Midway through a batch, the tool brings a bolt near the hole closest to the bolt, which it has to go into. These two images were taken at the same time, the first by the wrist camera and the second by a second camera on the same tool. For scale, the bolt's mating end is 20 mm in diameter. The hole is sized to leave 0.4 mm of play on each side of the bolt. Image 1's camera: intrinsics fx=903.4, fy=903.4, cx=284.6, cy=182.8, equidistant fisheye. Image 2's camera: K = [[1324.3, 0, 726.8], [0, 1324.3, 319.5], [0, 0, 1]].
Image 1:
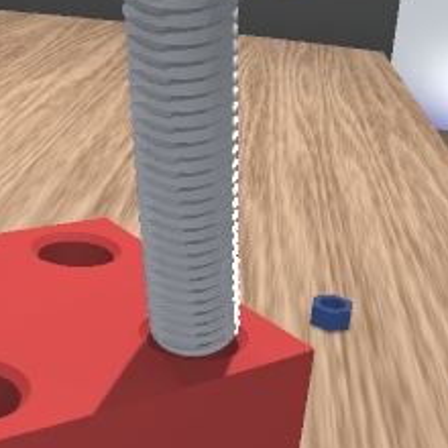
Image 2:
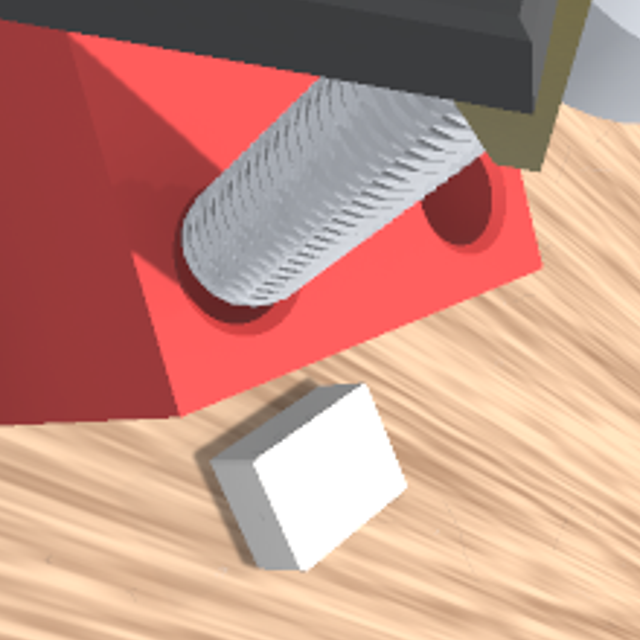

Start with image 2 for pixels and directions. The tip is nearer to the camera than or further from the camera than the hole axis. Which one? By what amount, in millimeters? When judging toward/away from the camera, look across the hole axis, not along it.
nearer, 2.1 mm
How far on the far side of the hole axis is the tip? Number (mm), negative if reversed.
-2.1
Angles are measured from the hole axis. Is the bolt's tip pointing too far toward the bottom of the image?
Yes
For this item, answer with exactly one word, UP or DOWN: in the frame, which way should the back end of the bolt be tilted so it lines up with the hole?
DOWN
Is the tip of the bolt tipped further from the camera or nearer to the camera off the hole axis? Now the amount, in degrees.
further, 14.9°
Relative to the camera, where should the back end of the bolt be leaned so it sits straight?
Away from the camera
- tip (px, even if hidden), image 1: (193, 325)
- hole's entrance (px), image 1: (193, 333)
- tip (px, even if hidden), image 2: (244, 247)
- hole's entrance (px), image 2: (242, 257)
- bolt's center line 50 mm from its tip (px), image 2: (395, 118)
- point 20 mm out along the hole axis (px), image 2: (333, 245)
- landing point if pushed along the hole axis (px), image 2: (229, 249)
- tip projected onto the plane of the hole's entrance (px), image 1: (192, 338)
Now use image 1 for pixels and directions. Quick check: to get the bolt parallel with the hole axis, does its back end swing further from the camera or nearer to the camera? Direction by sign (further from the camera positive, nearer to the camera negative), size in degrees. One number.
20.6
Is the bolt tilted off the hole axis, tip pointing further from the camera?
yes
